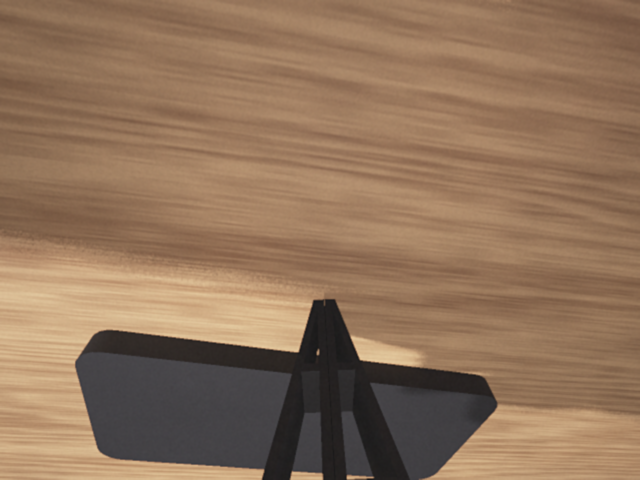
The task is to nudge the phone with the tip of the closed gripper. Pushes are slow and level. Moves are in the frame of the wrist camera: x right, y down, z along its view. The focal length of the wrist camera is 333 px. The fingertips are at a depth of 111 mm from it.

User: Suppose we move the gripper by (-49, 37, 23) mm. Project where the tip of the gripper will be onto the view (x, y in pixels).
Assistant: (202, 397)

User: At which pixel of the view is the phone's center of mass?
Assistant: (291, 418)

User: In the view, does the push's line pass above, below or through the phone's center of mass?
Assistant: Above it

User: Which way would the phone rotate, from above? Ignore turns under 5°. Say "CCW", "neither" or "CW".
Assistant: CCW
